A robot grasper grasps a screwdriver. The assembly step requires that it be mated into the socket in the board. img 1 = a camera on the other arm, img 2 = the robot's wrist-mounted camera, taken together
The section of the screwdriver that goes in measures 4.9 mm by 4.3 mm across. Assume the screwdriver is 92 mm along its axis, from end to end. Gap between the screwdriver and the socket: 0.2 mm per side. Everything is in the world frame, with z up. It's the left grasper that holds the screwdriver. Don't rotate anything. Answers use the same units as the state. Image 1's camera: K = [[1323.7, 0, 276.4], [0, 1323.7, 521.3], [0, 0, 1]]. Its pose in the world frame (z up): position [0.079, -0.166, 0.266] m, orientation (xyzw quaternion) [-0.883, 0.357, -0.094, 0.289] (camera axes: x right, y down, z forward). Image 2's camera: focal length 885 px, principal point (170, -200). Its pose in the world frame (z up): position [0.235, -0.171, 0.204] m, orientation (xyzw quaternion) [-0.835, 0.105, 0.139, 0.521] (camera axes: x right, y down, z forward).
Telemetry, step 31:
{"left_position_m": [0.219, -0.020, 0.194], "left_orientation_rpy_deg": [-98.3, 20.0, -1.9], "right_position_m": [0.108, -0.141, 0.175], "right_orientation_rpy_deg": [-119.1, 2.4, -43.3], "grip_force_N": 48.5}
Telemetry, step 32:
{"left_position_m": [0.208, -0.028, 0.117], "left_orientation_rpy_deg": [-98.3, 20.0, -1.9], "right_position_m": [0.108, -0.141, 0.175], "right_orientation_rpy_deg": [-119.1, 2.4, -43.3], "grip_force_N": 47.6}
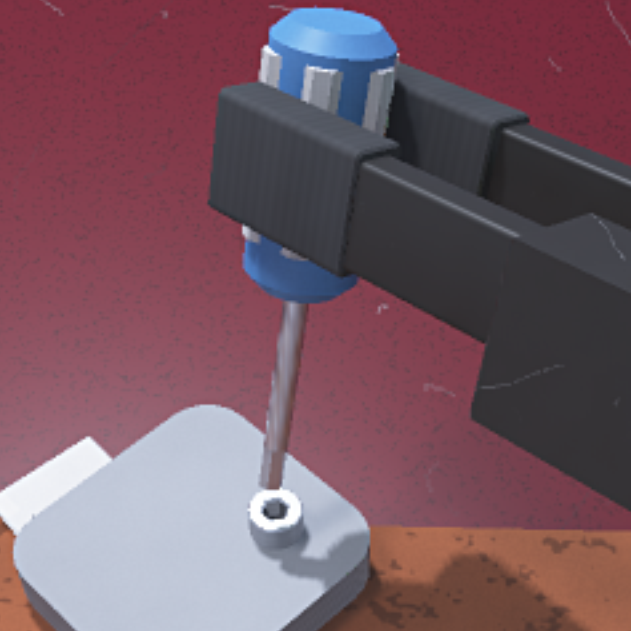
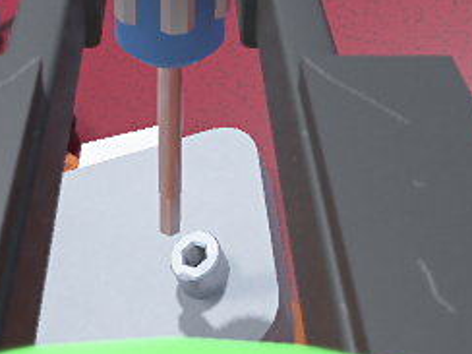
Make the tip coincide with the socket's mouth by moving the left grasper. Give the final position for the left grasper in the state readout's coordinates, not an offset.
[0.210, -0.027, 0.106]
